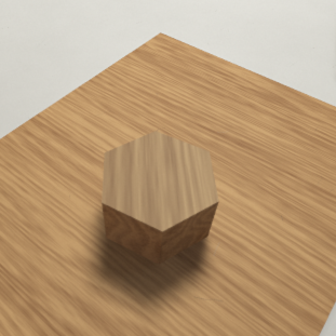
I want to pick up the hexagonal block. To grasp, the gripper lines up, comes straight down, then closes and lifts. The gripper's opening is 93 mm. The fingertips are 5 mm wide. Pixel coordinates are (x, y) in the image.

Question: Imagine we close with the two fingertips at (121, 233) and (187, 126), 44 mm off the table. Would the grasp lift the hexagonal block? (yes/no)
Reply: no
